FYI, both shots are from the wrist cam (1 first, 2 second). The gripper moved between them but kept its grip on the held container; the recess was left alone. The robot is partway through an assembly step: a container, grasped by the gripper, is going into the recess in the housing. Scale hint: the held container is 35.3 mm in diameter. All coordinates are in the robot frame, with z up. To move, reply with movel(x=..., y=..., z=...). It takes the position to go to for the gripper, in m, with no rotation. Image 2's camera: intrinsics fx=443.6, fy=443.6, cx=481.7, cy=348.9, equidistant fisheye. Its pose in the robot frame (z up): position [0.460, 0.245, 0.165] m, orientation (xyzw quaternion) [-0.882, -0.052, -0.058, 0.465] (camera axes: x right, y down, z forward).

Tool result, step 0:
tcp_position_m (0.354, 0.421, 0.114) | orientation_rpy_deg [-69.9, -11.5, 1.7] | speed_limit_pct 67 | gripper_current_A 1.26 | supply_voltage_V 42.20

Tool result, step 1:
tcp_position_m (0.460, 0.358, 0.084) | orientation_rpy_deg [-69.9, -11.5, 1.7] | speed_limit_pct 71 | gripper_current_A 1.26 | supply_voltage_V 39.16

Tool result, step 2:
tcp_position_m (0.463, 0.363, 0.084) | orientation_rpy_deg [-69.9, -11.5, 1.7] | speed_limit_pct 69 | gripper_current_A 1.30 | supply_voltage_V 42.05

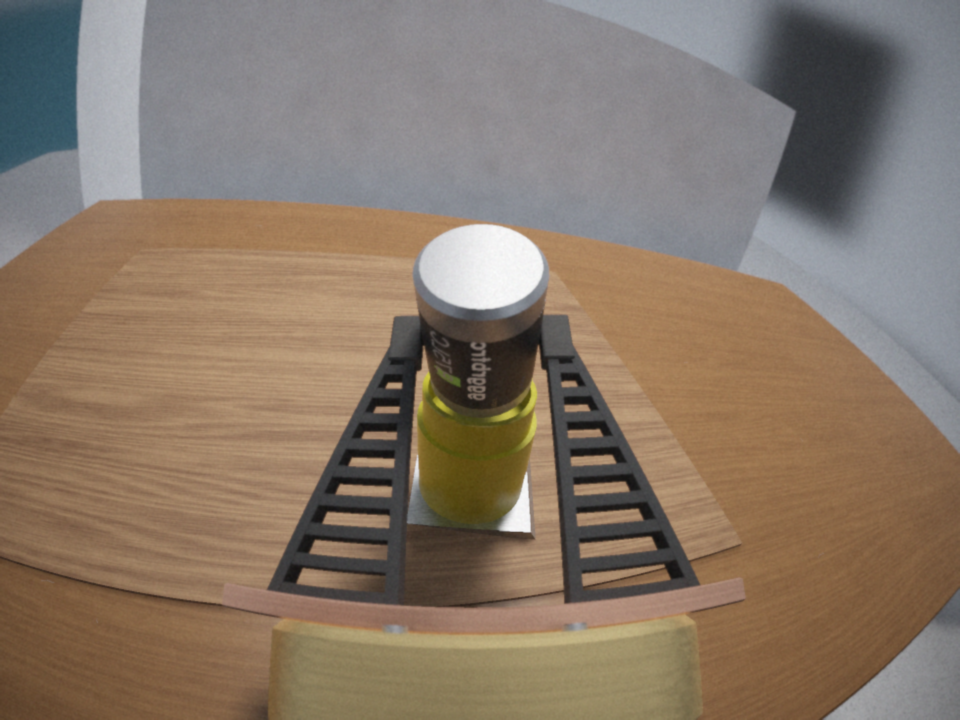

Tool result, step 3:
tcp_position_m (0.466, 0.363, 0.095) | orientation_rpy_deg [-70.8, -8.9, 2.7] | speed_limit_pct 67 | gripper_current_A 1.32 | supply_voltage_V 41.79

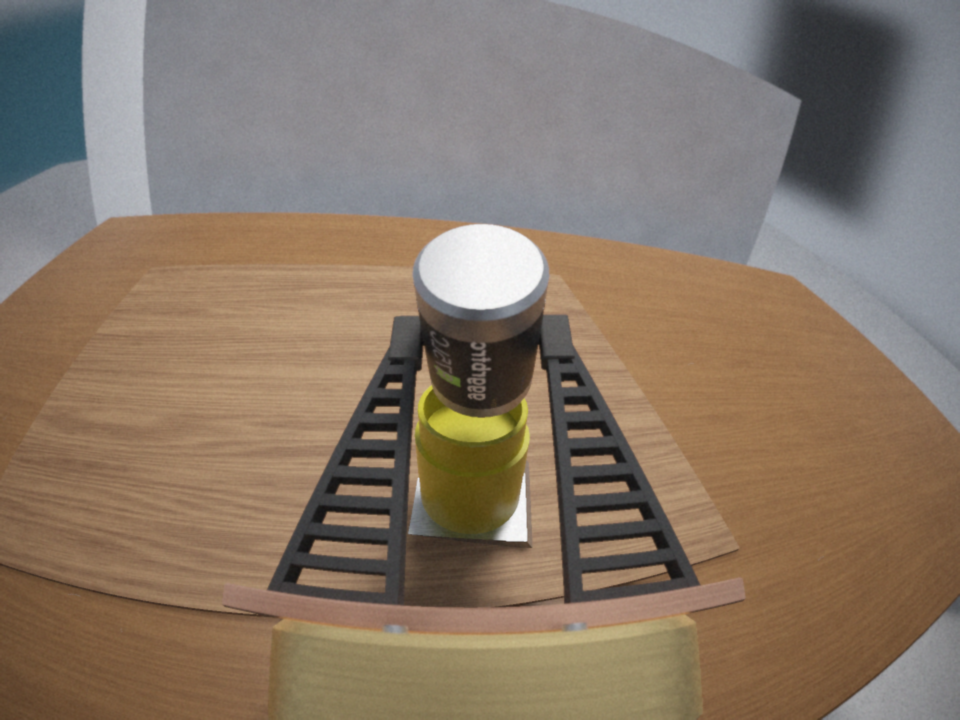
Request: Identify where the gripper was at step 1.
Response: (0.460, 0.358, 0.084)
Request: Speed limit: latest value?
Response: 67%
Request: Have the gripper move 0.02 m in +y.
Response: movel(x=0.466, y=0.383, z=0.095)
